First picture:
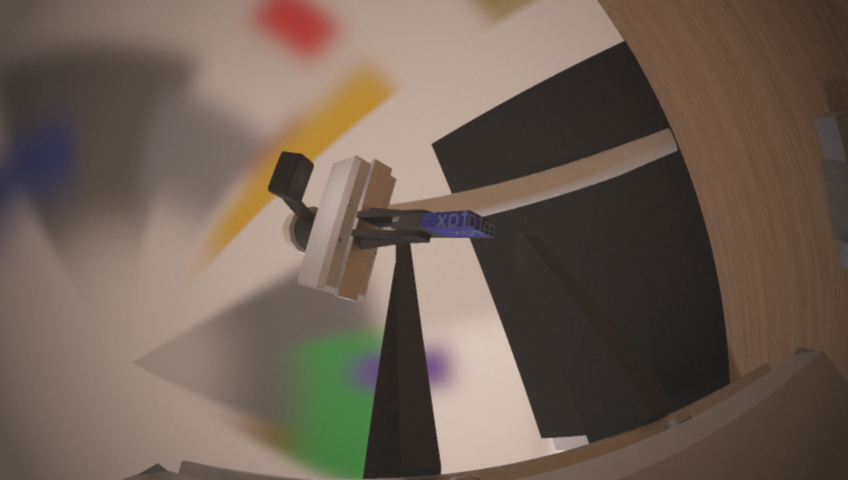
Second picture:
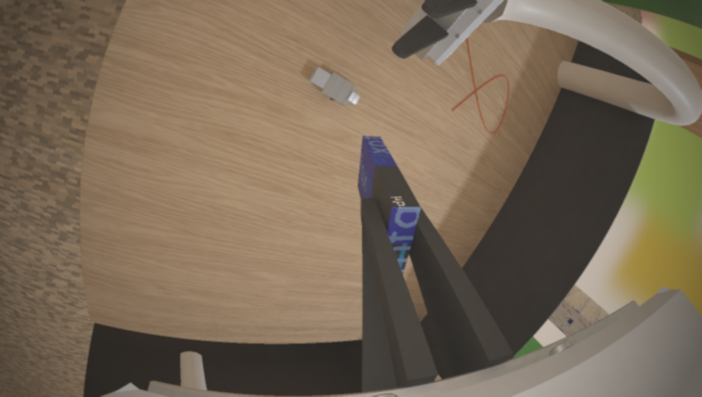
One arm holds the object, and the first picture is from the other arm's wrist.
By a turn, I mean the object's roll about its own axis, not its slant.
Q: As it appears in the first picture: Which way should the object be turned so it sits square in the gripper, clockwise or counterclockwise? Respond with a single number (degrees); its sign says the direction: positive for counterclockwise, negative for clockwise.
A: -5

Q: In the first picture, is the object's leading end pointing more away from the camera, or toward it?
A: toward

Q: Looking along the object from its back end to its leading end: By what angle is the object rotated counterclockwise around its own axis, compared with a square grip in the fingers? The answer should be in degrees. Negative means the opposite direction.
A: -5

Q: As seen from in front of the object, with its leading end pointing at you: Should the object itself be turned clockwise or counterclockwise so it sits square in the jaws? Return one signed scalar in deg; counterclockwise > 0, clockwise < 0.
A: -5
